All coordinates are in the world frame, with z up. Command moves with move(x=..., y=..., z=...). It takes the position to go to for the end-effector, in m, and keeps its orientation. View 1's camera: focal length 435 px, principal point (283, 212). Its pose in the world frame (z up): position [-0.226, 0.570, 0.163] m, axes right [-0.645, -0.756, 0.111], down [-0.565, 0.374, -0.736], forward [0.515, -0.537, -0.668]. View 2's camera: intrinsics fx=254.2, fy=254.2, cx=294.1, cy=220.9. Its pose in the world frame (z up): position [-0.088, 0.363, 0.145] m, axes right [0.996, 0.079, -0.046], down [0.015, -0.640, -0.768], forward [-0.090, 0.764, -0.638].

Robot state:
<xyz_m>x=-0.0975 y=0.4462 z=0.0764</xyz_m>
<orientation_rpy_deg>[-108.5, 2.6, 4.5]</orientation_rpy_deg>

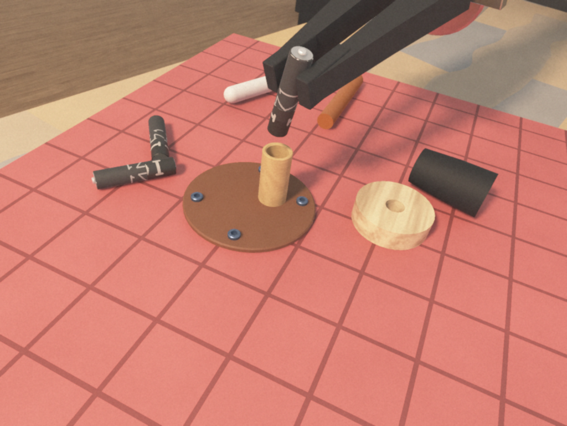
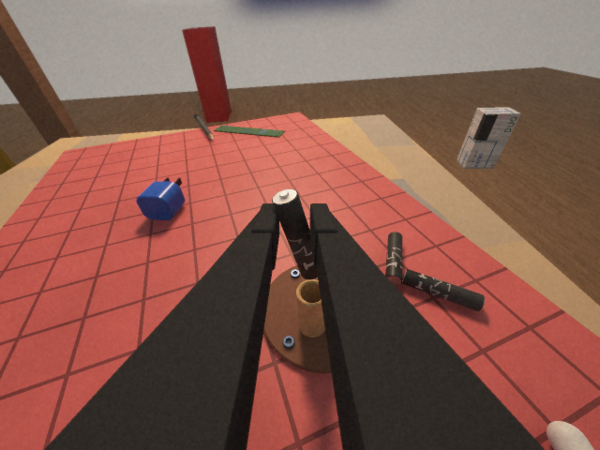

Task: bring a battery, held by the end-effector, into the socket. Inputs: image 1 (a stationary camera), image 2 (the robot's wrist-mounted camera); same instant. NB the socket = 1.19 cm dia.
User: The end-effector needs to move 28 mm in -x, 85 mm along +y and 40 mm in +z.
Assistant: move(x=-0.1255, y=0.5312, z=0.1164)
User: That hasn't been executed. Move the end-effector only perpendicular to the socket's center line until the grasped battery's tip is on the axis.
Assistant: move(x=-0.0972, y=0.4439, z=0.0764)
